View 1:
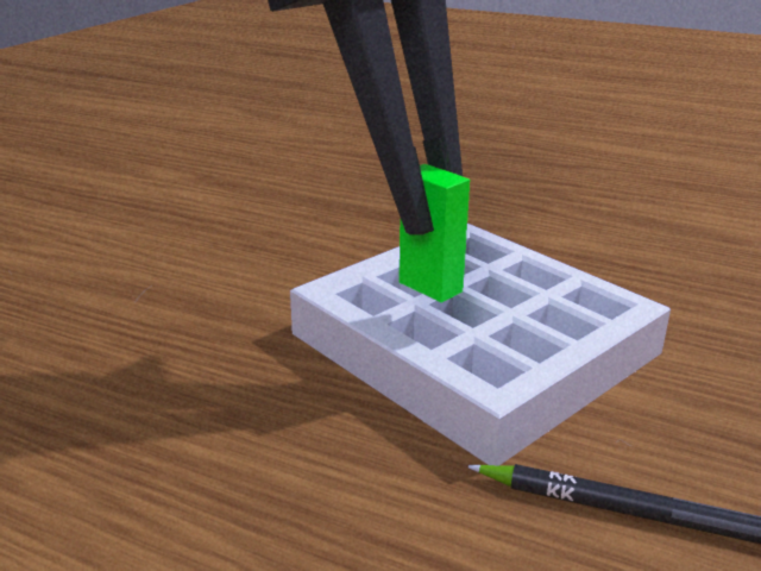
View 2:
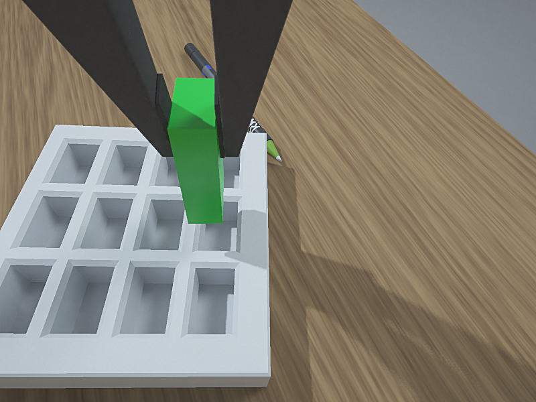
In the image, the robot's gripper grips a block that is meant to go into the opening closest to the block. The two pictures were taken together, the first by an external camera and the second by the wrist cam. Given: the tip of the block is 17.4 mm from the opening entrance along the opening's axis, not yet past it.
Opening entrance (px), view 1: (422, 326)
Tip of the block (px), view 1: (430, 287)
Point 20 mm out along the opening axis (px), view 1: (423, 285)
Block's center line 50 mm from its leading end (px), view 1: (435, 176)
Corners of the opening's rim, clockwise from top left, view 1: (386, 320), (414, 307), (459, 331), (431, 346)
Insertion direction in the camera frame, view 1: [-0.01, 0.88, 0.47]
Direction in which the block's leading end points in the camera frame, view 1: [-0.01, 0.88, 0.47]
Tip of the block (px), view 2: (207, 199)
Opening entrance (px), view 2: (218, 222)
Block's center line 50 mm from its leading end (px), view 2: (194, 102)
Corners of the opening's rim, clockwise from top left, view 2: (203, 198), (238, 199), (235, 249), (197, 248)
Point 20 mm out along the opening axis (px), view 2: (216, 196)
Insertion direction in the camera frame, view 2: [-0.07, 0.60, 0.80]
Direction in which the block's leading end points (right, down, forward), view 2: [-0.07, 0.60, 0.80]
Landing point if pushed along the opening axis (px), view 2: (209, 222)
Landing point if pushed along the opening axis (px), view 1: (429, 322)
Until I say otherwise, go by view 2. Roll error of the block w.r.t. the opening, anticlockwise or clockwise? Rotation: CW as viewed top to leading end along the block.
Anticlockwise
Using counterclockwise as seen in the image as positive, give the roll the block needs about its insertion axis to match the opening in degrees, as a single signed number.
-2
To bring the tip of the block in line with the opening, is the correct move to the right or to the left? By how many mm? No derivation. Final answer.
Right, 4.0 mm
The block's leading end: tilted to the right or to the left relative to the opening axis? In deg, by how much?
0 degrees
